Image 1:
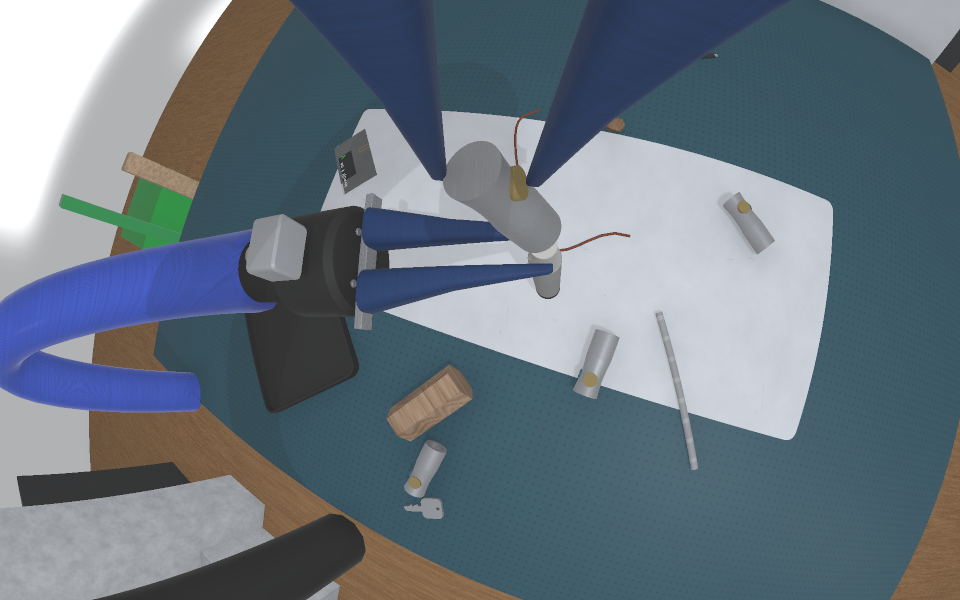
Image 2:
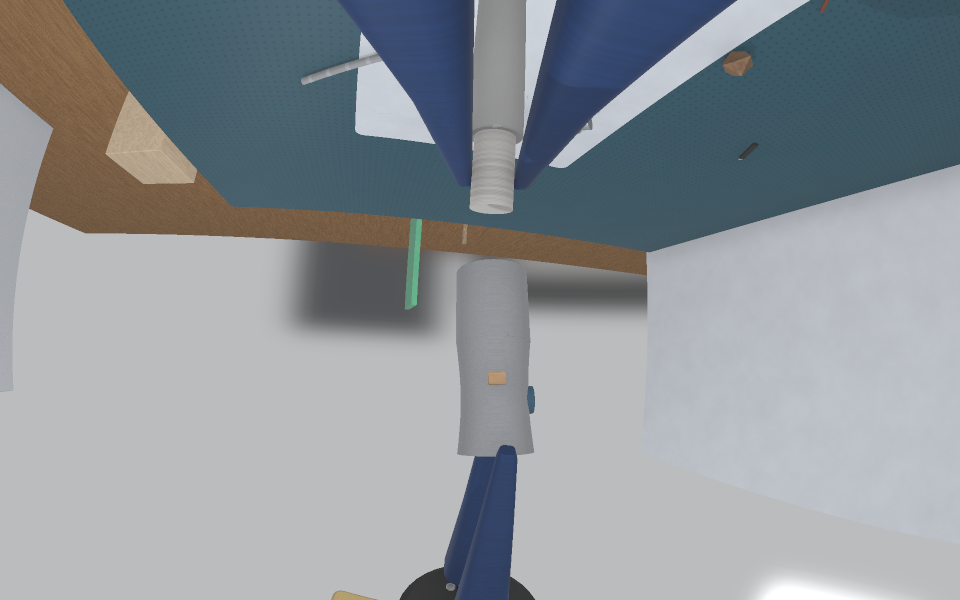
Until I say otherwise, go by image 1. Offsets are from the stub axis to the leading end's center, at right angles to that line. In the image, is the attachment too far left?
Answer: Yes
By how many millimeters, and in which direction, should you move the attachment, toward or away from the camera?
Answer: 1 mm toward the camera
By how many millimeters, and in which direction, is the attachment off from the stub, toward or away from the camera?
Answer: 1 mm away from the camera
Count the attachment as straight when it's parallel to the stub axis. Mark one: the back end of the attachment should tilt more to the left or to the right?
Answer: right
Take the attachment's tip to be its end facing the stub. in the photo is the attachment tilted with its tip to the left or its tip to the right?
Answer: right
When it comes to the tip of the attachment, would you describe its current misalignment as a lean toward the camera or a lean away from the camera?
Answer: Toward
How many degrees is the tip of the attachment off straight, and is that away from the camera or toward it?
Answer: 6°, toward the camera
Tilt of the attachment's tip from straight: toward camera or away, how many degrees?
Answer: Toward, 6°
